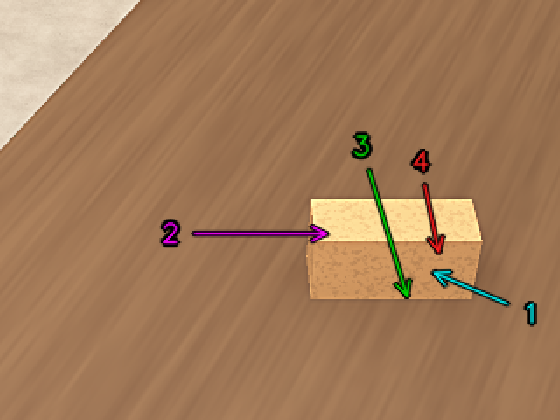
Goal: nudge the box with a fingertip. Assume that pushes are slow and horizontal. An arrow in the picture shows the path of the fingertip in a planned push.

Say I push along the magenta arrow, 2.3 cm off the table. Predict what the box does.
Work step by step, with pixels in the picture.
The push goes from [194, 233] to [326, 233].
In the picture, it goes mostly right.
The center of mass is at [391, 249]. Projected to the push's height, it's at [393, 234].
The push's line passes through the center of mass.
Pushing right, through the center of mass, slides it with almost no turn.
Answer: It slides along with almost no turn.
